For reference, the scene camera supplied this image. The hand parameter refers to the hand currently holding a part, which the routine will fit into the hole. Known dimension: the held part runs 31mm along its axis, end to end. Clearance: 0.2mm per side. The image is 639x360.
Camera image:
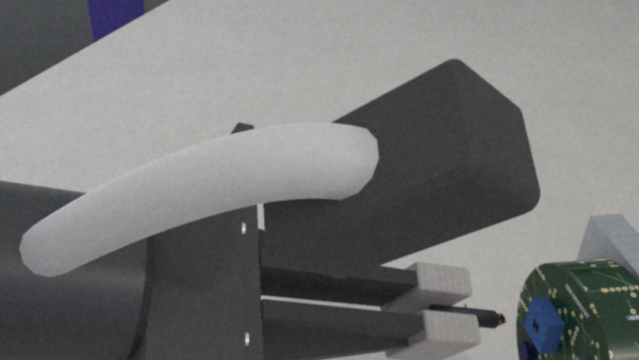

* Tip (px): (504, 320)
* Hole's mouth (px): (535, 326)
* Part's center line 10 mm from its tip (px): (481, 318)
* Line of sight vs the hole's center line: 65°
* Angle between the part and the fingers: 0°
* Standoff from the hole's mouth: 10.7 mm
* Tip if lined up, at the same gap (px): (506, 328)
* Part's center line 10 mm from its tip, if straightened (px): (477, 323)
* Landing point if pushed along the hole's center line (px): (533, 317)
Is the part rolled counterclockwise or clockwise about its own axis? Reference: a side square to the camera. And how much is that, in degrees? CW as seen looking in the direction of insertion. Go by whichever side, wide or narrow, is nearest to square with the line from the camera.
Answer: Can't tell exactly from this view: somewhere between 5° clockwise and 41° counterclockwise. A closer look or another angle would help.
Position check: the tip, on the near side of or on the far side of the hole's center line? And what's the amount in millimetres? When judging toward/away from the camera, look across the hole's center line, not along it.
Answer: 1.0 mm to the far side
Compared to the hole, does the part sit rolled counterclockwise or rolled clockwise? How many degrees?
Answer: Can't tell exactly from this view: somewhere between 54° clockwise and 8° clockwise. A closer look or another angle would help.
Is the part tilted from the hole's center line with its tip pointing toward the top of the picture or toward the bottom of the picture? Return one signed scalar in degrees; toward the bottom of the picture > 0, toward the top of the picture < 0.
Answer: 8
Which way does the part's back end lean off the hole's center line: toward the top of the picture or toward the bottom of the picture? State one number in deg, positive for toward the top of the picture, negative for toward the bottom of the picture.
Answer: 8
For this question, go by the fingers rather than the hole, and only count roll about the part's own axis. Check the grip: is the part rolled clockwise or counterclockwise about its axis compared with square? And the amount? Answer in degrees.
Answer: Unclear from this view: somewhere between 36° clockwise and 10° counterclockwise. A closer look or another angle would help.
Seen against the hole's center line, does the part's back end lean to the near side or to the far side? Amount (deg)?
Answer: 19° to the near side
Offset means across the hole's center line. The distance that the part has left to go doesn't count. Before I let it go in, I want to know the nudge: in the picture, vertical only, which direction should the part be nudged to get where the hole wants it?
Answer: Down
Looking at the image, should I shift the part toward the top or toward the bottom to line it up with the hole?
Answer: Shift it toward the bottom of the image.
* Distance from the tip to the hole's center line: 3.1 mm
